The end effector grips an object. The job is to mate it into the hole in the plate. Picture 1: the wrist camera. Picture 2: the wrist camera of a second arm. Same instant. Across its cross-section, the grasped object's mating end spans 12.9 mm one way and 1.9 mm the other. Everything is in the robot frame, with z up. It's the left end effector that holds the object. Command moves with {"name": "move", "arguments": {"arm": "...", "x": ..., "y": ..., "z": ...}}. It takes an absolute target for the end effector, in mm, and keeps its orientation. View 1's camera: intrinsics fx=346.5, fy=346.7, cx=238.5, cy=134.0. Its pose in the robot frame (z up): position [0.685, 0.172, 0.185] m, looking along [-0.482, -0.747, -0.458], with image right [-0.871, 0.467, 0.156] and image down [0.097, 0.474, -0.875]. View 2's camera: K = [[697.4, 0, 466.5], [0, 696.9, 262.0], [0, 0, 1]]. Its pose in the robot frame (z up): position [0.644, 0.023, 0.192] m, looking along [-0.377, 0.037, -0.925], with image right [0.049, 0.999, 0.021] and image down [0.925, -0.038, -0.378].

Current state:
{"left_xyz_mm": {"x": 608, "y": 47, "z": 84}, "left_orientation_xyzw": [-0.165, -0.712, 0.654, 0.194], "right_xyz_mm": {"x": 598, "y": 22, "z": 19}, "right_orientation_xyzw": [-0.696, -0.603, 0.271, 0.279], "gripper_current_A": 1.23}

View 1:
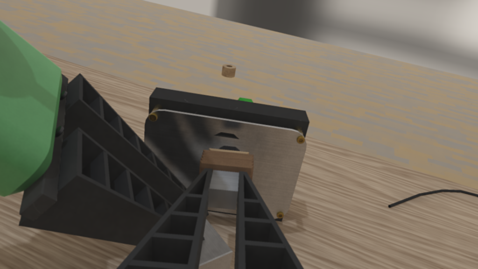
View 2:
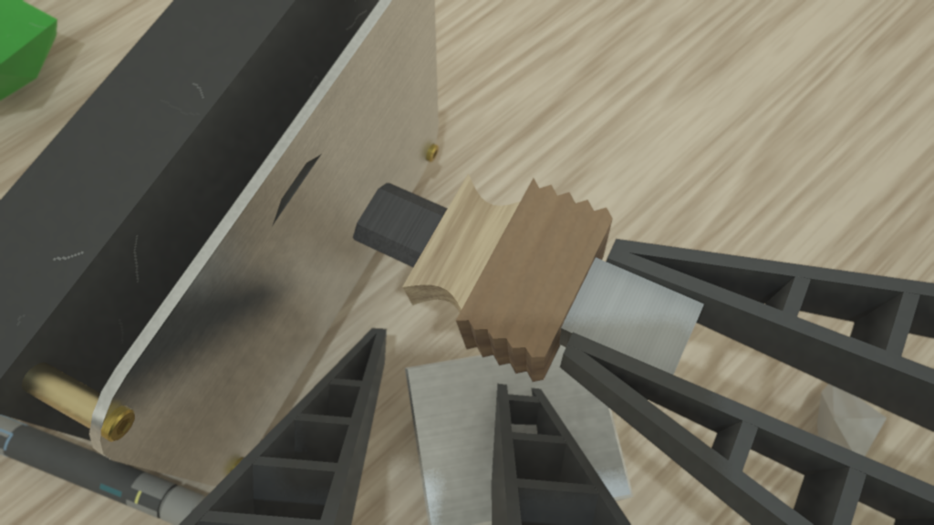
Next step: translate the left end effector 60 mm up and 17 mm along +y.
{"name": "move", "arguments": {"arm": "left", "x": 608, "y": 64, "z": 144}}

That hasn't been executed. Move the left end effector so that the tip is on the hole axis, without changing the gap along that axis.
{"name": "move", "arguments": {"arm": "left", "x": 610, "y": 46, "z": 85}}

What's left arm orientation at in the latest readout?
[-0.165, -0.712, 0.654, 0.194]
